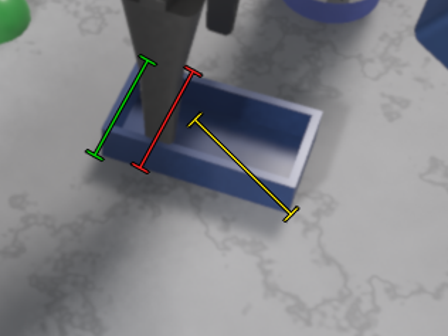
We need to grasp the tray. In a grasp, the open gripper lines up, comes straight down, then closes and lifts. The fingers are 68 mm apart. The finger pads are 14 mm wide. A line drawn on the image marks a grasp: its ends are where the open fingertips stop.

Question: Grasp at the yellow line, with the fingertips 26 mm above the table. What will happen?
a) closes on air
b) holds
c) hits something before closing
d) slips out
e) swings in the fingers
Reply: a
